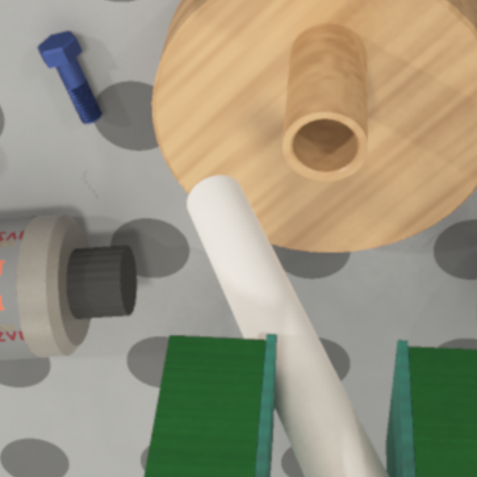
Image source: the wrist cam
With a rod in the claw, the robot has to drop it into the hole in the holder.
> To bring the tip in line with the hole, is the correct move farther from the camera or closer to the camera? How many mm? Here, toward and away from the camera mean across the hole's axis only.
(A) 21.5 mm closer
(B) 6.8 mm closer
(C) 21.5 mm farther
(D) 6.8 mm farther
D

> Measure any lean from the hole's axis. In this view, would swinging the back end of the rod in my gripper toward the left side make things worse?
No

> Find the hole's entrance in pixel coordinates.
(325, 147)

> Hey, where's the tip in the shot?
(214, 198)

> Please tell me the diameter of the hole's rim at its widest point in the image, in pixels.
66 px

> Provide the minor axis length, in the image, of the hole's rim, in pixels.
53 px

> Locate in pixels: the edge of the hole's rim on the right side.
(358, 150)

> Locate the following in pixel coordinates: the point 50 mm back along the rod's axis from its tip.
(334, 452)

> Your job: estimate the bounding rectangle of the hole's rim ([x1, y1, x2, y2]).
[292, 120, 357, 173]

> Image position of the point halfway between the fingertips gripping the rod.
(333, 389)

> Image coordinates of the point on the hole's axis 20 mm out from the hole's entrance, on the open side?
(323, 222)

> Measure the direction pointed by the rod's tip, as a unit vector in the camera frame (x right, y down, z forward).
[-0.36, -0.49, 0.79]

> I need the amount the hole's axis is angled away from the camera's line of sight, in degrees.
37 degrees

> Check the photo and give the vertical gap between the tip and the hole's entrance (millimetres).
24.6 mm

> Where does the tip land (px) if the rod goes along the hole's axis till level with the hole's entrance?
(229, 106)
